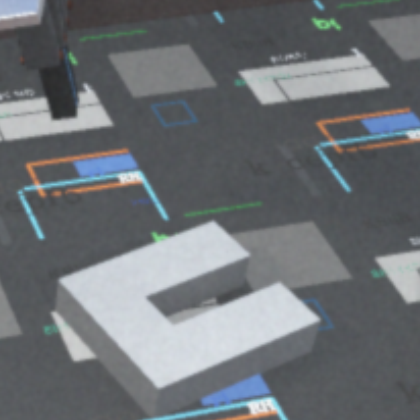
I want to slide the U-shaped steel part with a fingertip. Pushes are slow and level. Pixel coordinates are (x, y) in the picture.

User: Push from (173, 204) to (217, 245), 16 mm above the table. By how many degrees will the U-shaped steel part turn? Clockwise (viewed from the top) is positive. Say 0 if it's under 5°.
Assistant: 14
